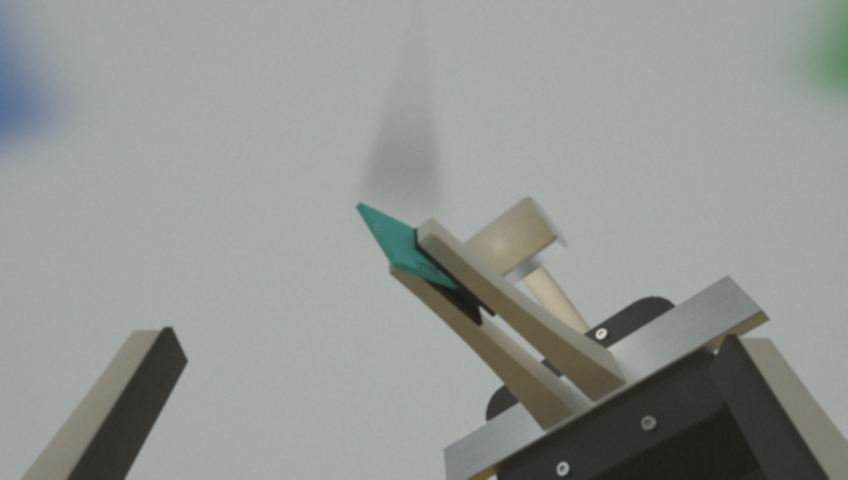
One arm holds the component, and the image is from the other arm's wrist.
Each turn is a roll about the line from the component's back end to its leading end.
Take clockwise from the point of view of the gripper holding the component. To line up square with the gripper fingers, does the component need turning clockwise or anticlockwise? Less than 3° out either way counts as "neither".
Anticlockwise
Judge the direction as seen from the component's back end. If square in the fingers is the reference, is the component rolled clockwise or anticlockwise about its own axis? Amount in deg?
Clockwise, 7°
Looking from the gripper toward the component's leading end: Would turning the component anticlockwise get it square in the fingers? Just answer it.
Yes
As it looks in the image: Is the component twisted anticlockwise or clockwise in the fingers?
Anticlockwise
